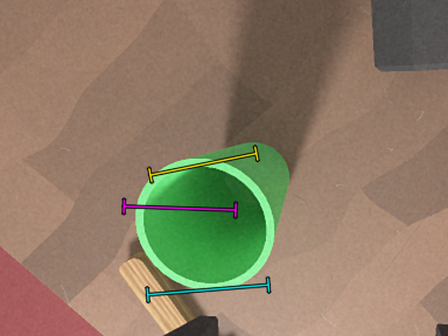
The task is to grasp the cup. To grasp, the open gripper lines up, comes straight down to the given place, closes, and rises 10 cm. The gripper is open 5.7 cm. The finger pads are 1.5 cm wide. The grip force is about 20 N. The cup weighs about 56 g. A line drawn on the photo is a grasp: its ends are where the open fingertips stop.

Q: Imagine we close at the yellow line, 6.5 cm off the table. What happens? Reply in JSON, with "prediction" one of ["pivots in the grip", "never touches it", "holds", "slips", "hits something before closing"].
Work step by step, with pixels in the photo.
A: Open fingertips: [150, 175] and [256, 153]
Way in: a finger hits the cup at [245, 181].
Answer: {"prediction": "hits something before closing"}
